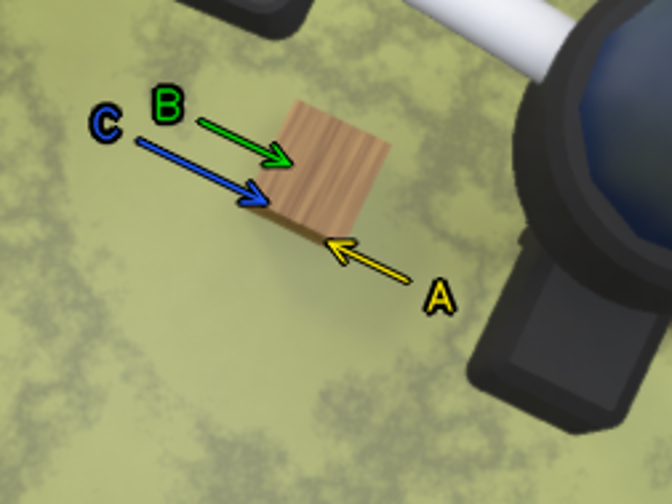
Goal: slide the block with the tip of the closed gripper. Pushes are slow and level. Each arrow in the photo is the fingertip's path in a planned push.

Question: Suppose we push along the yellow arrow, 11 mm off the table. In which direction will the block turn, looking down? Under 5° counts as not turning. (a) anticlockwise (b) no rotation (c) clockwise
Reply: c
